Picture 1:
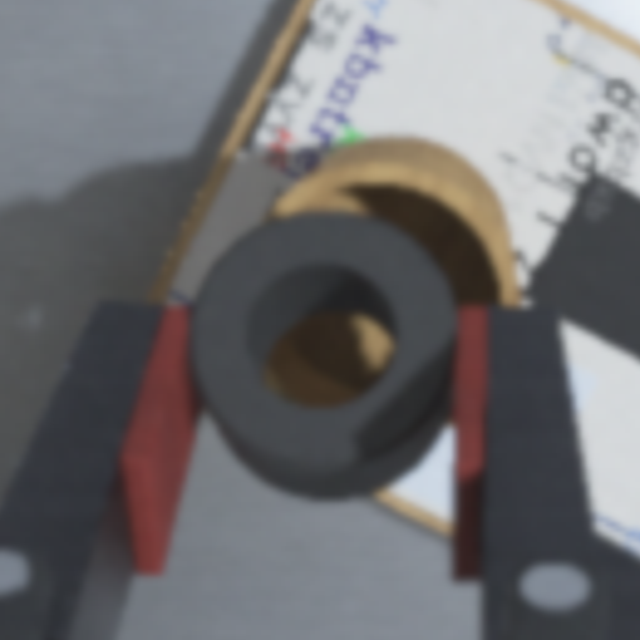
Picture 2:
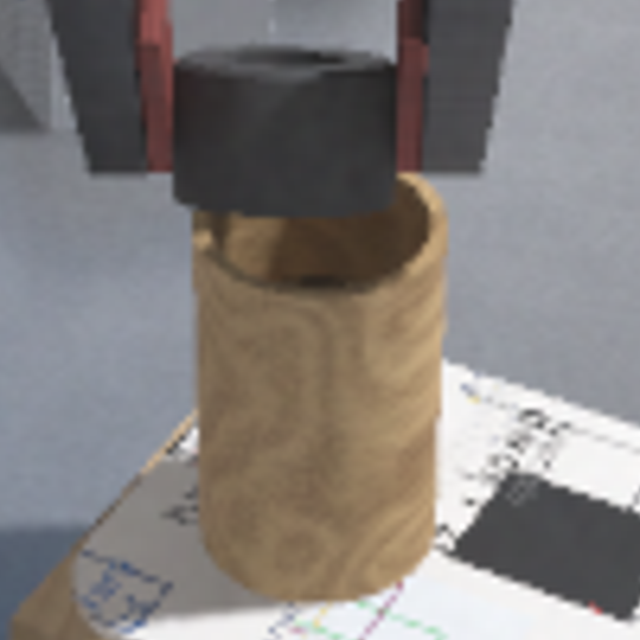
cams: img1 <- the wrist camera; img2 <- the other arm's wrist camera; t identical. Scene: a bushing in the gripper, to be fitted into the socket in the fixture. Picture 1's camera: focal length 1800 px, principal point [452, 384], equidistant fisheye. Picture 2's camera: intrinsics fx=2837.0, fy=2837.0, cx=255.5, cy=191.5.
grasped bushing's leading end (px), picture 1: [332, 378]
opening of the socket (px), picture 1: [376, 307]
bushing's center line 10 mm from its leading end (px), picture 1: [325, 350]
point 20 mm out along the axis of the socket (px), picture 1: [364, 344]
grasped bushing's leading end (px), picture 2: [283, 198]
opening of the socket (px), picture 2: [319, 219]
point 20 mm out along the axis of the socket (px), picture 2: [320, 65]
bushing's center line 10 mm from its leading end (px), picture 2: [285, 105]
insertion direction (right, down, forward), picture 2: [0.01, 0.81, 0.58]
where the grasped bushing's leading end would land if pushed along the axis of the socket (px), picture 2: [283, 250]
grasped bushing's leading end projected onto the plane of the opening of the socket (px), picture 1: [337, 364]
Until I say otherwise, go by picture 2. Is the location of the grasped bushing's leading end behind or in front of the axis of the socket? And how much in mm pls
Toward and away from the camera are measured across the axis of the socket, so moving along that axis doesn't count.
in front, 6 mm
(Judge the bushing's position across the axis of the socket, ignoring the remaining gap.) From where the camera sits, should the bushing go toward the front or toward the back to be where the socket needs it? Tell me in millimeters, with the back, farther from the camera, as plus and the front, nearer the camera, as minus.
+6 mm
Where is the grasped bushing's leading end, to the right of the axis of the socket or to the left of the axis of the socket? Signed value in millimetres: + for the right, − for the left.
-4
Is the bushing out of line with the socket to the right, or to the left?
left
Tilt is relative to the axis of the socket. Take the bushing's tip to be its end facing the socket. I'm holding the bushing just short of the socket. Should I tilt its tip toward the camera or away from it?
Away from the camera.
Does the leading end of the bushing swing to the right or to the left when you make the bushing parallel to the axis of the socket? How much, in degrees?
right, 1 degree
